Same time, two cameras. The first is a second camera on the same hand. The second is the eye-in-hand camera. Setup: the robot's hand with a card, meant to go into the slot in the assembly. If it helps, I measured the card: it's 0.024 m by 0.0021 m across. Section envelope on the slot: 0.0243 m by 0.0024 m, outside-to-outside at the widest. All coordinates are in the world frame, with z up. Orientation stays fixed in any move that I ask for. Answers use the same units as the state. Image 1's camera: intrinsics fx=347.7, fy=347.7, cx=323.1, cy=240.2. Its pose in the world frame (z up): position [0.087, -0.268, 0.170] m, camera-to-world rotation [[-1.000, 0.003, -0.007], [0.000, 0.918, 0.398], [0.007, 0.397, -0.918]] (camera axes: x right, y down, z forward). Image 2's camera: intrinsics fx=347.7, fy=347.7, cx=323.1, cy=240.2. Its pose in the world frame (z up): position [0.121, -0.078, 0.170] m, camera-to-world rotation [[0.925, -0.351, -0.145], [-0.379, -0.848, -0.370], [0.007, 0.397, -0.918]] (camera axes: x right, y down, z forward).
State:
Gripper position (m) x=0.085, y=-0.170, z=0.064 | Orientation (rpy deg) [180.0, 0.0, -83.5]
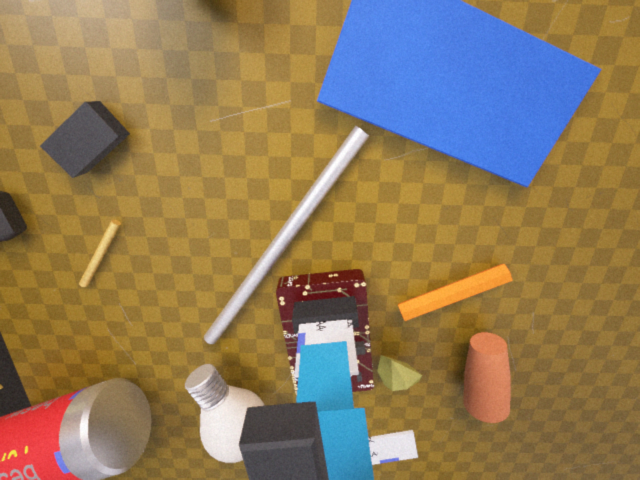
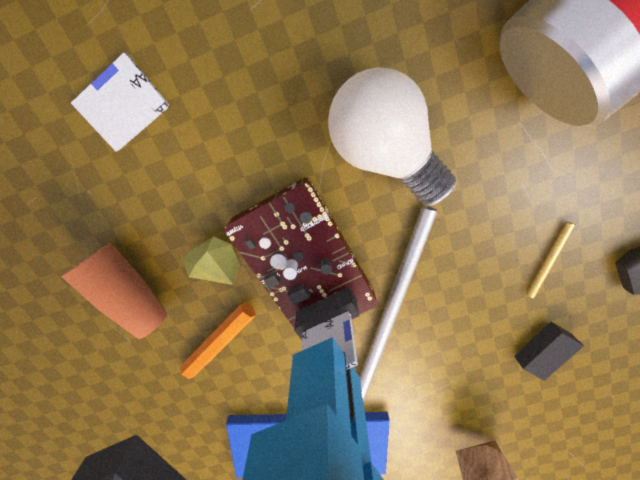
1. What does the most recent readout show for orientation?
[180.0, 0.0, -83.5]
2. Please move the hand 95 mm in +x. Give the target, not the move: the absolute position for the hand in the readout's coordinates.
x=0.180, y=-0.170, z=0.064
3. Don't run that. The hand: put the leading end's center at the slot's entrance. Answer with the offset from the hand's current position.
x=0.000, y=0.000, z=0.000
